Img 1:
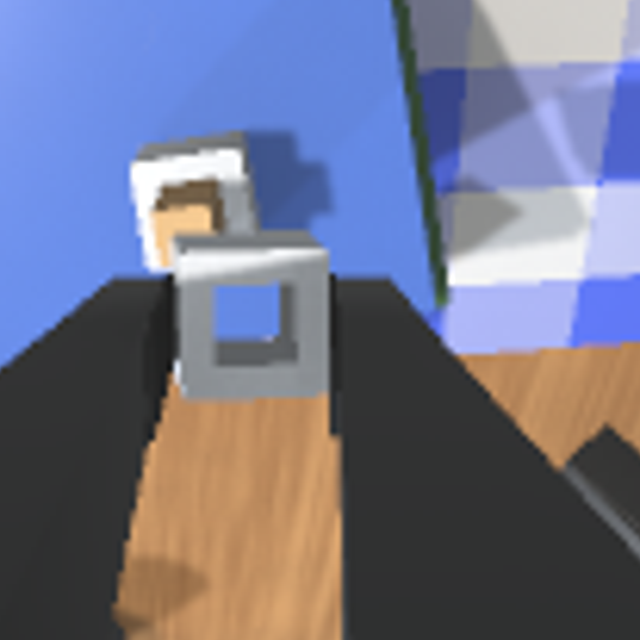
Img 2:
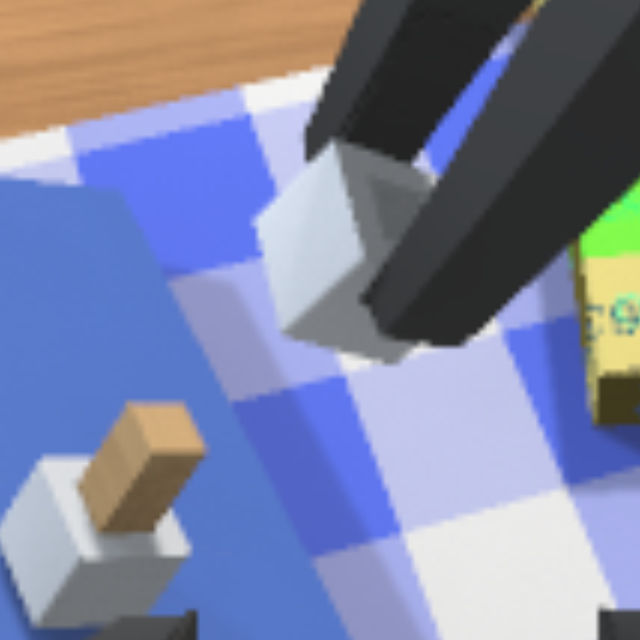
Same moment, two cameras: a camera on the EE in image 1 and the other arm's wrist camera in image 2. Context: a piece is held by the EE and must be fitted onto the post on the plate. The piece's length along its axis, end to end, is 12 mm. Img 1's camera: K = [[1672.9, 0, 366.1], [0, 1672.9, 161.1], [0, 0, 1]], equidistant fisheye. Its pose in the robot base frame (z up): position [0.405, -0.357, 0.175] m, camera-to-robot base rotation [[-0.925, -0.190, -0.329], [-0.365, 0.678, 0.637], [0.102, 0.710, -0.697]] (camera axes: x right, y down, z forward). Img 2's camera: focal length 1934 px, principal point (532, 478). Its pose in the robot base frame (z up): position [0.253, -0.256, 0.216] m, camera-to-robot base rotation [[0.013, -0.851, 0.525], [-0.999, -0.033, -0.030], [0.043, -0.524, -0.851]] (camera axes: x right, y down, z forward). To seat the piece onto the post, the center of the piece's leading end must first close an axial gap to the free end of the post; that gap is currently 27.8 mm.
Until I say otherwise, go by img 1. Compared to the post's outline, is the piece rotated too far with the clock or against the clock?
with
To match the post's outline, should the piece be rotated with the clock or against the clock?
against
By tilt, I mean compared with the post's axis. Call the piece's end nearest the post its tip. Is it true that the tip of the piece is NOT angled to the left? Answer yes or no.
no
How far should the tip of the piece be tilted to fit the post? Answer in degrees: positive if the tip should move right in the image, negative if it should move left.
+9°
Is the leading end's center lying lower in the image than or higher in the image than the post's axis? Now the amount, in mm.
higher, 0.5 mm
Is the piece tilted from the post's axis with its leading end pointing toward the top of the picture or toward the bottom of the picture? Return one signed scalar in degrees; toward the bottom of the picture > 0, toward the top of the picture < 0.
+6
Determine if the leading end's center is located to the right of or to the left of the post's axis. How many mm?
right, 7.8 mm
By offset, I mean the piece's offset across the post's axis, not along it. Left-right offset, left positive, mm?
-7.8 mm
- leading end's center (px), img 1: (240, 301)
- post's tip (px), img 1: (184, 236)
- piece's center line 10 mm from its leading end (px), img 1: (252, 320)
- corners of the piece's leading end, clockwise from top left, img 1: (168, 234), (308, 229), (311, 366), (173, 372)
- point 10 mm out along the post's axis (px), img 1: (176, 258)
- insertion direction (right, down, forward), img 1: [-0.02, -0.20, 0.98]
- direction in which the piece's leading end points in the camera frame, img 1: [-0.18, -0.10, 0.98]
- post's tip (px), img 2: (168, 427)
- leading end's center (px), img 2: (323, 293)
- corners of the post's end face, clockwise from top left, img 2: (129, 402), (183, 403), (207, 451), (153, 451)
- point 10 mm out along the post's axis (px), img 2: (212, 361)
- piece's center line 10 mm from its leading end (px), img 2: (390, 232)
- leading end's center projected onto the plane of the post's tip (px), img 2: (191, 485)
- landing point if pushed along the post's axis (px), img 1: (253, 232)
